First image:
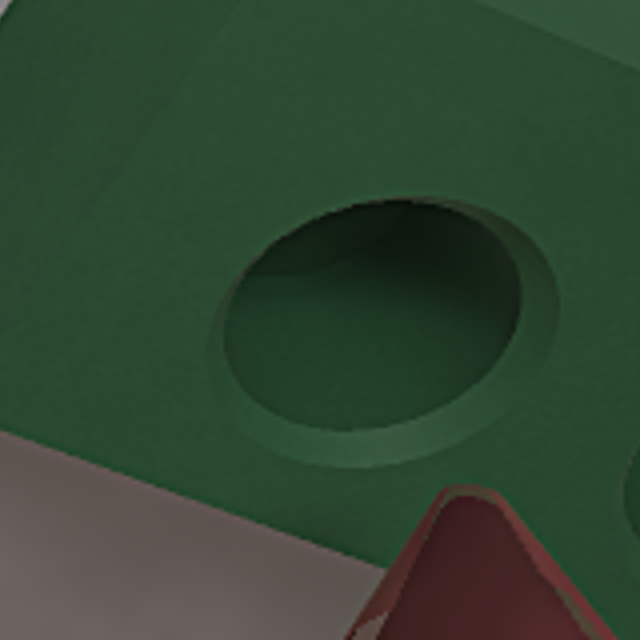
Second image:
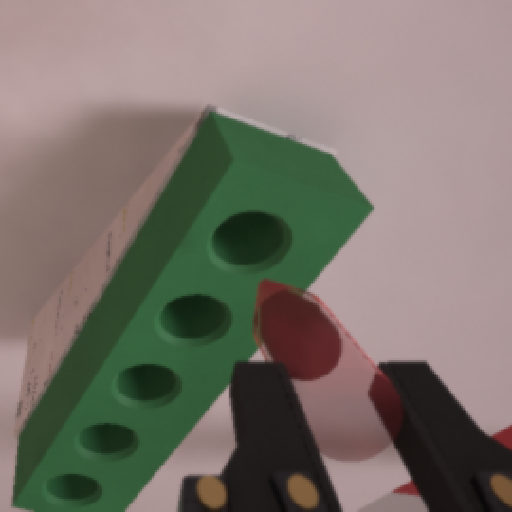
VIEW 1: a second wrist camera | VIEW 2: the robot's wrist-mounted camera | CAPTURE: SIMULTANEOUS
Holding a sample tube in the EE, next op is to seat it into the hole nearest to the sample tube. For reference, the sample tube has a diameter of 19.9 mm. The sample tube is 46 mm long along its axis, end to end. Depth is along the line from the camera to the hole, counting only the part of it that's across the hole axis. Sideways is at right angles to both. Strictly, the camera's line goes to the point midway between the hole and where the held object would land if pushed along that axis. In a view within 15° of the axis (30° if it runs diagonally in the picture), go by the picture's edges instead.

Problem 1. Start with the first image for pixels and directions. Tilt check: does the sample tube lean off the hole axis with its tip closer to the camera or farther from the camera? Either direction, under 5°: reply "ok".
farther
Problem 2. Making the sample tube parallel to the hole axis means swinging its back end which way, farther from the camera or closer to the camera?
farther
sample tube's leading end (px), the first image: [471, 511]
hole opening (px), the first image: [381, 336]
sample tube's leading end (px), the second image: [266, 287]
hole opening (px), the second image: [249, 243]
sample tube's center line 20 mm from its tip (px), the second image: [295, 331]
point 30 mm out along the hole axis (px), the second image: [285, 329]
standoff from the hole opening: 17 mm
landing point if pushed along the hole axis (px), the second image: [247, 243]
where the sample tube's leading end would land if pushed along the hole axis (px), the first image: [377, 342]
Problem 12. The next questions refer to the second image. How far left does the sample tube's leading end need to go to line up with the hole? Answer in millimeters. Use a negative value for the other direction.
0
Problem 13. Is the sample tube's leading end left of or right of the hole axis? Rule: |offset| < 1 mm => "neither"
neither
